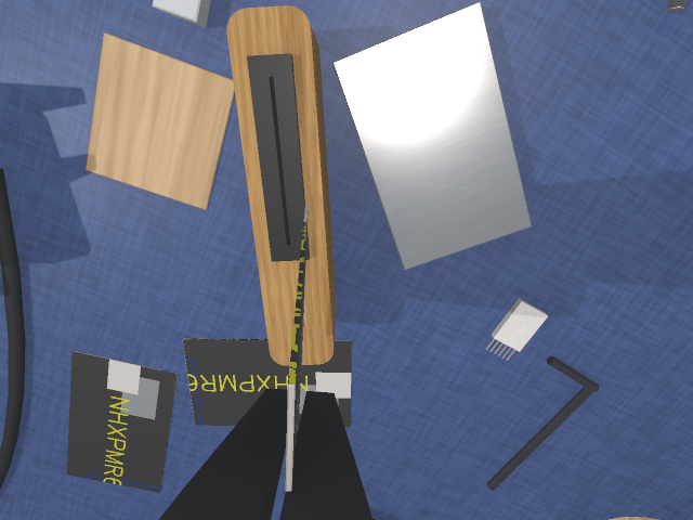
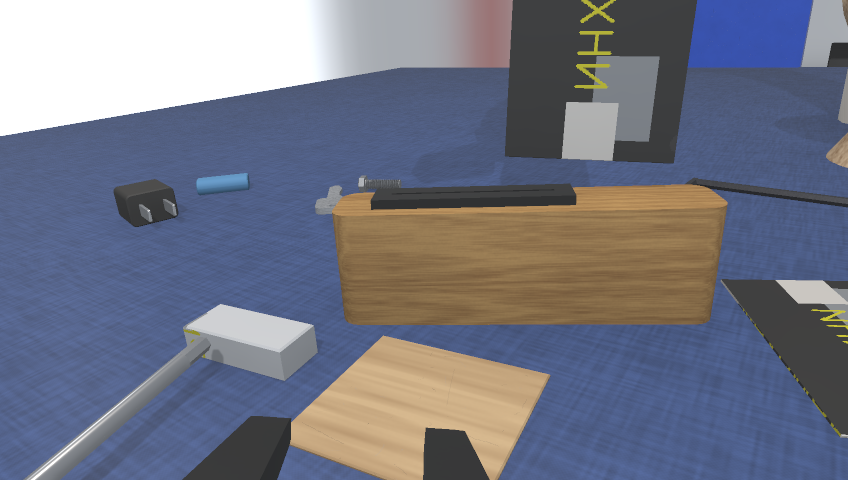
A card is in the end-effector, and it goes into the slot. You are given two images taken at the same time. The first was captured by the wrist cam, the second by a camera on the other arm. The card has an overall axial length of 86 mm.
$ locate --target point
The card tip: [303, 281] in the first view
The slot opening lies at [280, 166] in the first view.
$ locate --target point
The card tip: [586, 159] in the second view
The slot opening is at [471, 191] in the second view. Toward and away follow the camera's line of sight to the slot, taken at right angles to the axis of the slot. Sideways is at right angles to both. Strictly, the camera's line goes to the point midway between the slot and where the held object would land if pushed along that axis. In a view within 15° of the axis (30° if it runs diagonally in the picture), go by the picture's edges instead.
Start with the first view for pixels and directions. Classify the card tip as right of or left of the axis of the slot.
Right
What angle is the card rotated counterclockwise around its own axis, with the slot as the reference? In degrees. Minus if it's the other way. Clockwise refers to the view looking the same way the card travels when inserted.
-7
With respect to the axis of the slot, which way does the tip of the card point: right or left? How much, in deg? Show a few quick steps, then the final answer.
Tip at [303, 281]
50 mm back along its center line: [297, 375]
If it were straight, that would be at [281, 366]
The difference has a component of 19.3 px right
At about 4.35 px/mm, that's 19.3 / 4.35 = 4.4 mm
Its back end leans asin(4.4 / 50) = 5° that way, so its tip points left
Final answer: 5° left
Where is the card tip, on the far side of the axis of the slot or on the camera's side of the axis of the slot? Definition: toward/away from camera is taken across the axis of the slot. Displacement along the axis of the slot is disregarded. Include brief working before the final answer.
The first view: tip at [303, 281], slot at [280, 166]
The second view: tip at [586, 159], slot at [471, 191]
Let g be the gap along the axis, d the offset away from the first view's camera, and s the offset to the right in the first view
s ≈ 24.6 mm
In the first view it looks 16.6 mm out along the axis: 0.2 g + 0.87 d - 0.45 s = 16.6
In the second view it looks 9.4 mm out along the axis: 0.96 g - 0.16 d + 0.24 s = 9.4
Solving: g = 8.6 mm, d = 29.8 mm
Final answer: Far side
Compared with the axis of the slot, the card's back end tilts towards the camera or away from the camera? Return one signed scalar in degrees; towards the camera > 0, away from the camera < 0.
-1
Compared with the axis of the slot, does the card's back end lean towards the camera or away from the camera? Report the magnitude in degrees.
1° away
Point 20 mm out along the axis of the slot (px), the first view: [269, 174]
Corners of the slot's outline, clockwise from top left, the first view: [269, 80], [273, 80], [290, 241], [286, 242]
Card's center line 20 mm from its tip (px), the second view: [592, 97]
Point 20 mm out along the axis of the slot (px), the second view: [470, 132]
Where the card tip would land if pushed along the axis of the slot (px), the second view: [585, 184]
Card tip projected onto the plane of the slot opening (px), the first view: [306, 272]
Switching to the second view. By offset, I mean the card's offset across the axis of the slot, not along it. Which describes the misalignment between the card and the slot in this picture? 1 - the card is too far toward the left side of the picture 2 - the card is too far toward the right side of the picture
2
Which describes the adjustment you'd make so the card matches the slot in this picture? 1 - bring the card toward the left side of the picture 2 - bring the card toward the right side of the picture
1
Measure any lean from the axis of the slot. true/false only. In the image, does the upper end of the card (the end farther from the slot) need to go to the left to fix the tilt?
true
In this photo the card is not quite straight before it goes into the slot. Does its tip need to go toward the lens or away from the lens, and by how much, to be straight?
Away from the lens, 4°
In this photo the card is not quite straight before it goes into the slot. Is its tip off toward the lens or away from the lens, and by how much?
Toward the lens, 4°
